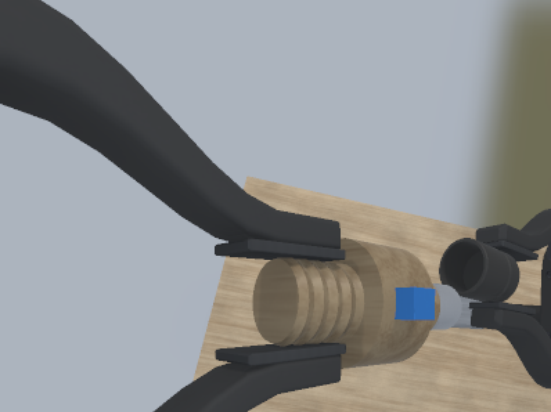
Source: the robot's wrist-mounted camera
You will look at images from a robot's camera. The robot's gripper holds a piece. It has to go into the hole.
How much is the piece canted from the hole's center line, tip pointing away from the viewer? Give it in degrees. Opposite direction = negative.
+1

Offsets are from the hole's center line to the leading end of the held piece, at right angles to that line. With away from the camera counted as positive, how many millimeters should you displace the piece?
-1.6 mm

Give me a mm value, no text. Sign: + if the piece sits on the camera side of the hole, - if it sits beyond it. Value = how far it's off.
-1.6

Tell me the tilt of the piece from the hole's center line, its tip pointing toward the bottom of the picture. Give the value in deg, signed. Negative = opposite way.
-5

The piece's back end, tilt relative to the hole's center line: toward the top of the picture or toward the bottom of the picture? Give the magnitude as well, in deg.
down, 5°
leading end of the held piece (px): (444,307)
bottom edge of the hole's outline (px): (455,291)
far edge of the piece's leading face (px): (428,302)
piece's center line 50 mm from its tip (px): (323,302)
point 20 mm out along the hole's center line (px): (424,253)
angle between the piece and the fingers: 2°
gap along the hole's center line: 1.4 mm
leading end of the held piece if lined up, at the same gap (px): (459,265)
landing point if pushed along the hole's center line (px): (446,307)
